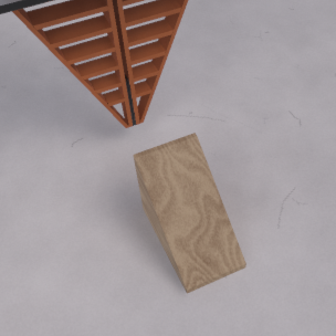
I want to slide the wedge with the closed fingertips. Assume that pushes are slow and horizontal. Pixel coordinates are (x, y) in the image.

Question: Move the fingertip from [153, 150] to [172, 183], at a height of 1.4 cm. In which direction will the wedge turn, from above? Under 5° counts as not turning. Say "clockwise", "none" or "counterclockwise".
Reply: none

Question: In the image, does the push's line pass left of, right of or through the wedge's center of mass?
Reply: Through it
